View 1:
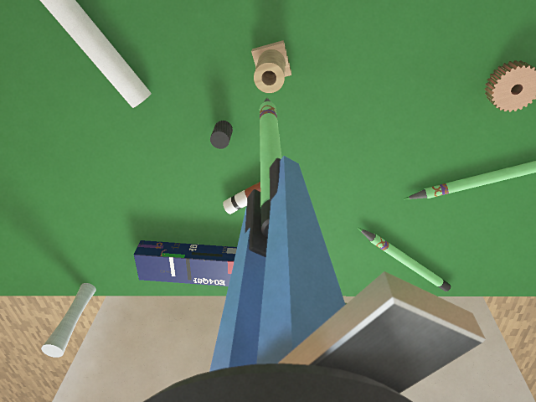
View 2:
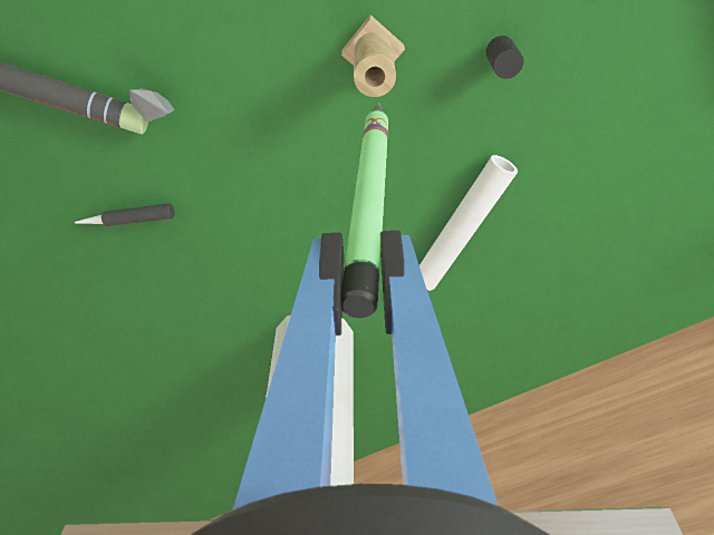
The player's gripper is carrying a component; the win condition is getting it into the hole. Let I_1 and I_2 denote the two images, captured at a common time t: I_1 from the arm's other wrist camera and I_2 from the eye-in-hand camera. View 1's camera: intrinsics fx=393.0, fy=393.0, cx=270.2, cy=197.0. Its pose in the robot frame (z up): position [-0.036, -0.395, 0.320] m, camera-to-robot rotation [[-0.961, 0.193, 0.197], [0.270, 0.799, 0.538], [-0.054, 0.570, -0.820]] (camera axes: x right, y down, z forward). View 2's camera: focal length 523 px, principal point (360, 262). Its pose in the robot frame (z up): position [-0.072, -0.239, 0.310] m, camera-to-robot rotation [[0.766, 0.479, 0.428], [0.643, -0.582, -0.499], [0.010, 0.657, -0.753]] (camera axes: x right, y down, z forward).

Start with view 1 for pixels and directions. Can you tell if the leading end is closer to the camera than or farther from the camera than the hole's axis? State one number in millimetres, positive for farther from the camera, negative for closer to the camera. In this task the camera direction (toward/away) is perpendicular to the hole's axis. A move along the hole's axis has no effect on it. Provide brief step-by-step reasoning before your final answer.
View 1: leading end at (267, 98), hole at (269, 78)
View 2: leading end at (378, 103), hole at (374, 76)
Let g be the gap along the axis, d the offset away from view 1's camera, and s the offset to the right in view 1
s ≈ 0.9 mm
In view 1 it looks 12.1 mm out along the axis: 0.31 g + 0.95 d = 12.1
In view 2 it looks 11.9 mm out along the axis: 0.37 g - 0.3 d - 0.88 s = 11.9
Solving: g = 35.3 mm, d = 1.2 mm
So: 1.2
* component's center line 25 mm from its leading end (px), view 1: (267, 112)
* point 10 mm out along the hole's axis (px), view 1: (268, 82)
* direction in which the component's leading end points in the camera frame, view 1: [-0.03, -0.54, 0.84]
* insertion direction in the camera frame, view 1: [0.05, -0.57, 0.82]
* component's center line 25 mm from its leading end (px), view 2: (376, 126)
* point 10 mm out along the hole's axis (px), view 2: (375, 84)
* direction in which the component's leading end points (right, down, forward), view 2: [0.07, -0.62, 0.78]
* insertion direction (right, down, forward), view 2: [-0.01, -0.66, 0.75]
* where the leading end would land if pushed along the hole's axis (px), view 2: (376, 74)
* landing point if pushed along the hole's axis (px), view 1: (270, 79)
